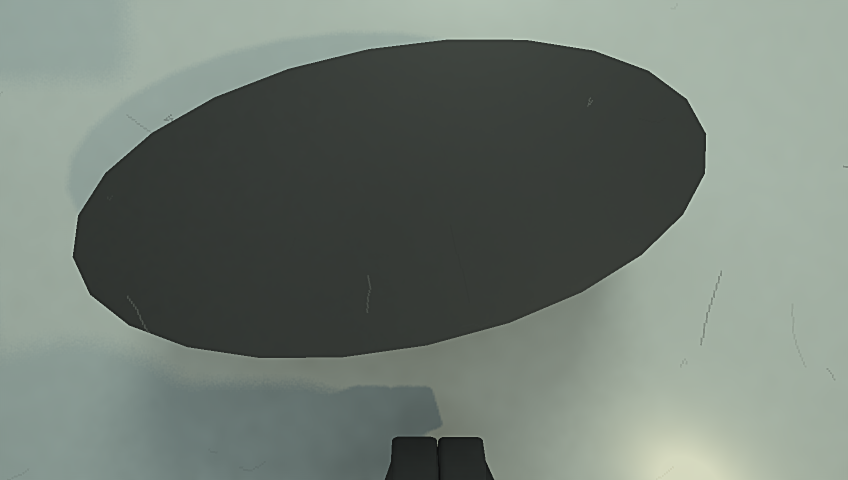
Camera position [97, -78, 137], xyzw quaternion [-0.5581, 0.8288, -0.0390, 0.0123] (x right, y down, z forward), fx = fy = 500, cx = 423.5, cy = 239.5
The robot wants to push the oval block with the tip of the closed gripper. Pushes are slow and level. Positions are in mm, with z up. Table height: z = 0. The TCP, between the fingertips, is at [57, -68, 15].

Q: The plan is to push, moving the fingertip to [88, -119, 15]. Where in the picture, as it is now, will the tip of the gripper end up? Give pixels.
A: [578, 248]

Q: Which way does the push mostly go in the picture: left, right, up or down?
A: up

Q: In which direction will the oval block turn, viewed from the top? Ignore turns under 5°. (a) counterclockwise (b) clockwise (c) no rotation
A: a
